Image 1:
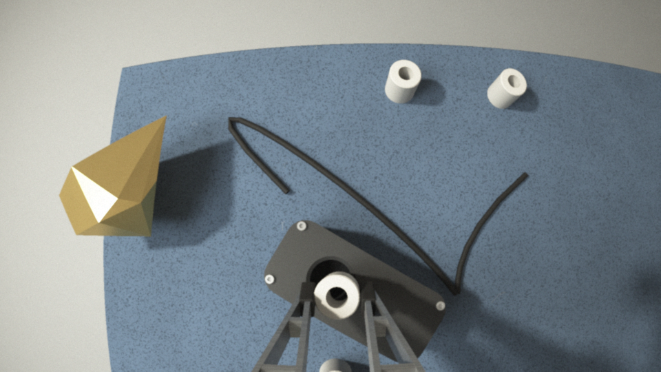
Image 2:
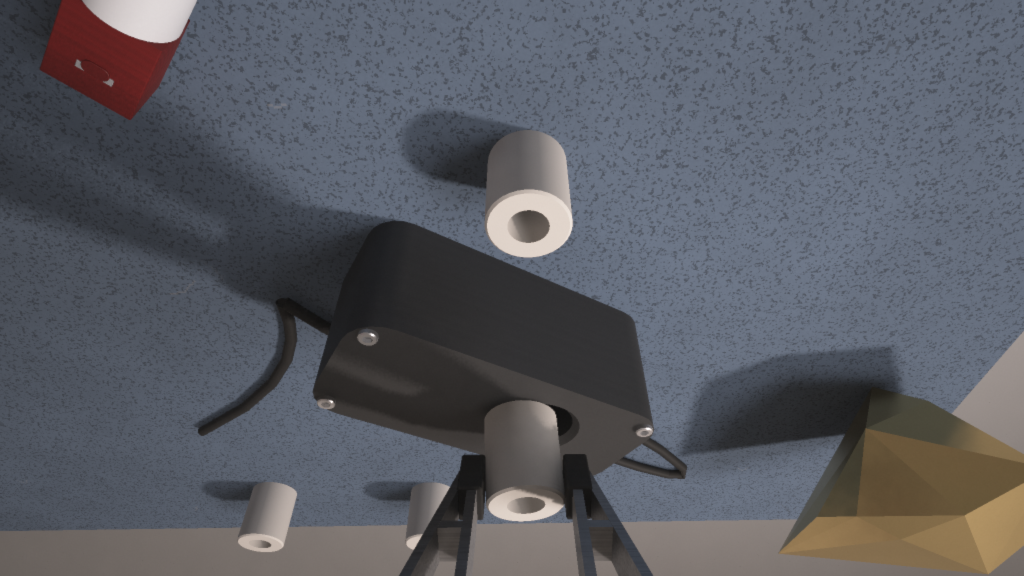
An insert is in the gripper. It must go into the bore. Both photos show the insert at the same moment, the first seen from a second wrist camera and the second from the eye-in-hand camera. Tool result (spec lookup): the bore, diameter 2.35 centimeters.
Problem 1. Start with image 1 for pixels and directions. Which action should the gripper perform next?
Tilt the insert's tail end 3° right, pivoting on its leading end. Shift the insert 4.7 mm left and 5.7 mm up in the image. Then guide it straight in.
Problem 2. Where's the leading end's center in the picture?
[339, 291]
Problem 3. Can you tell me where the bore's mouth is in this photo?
[330, 280]
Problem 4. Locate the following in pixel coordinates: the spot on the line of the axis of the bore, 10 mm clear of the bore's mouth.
[330, 282]
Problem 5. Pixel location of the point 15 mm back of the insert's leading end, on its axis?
[338, 294]
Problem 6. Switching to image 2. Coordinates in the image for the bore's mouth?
[535, 428]
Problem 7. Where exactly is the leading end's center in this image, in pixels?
[520, 420]
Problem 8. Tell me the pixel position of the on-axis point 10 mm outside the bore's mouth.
[536, 457]
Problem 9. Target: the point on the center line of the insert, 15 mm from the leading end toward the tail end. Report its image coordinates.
[523, 465]
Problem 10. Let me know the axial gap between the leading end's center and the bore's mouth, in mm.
0.7
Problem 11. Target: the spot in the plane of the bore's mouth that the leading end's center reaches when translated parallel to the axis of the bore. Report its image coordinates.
[520, 418]
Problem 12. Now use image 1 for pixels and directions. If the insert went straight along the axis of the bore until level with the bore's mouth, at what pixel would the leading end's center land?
[339, 291]
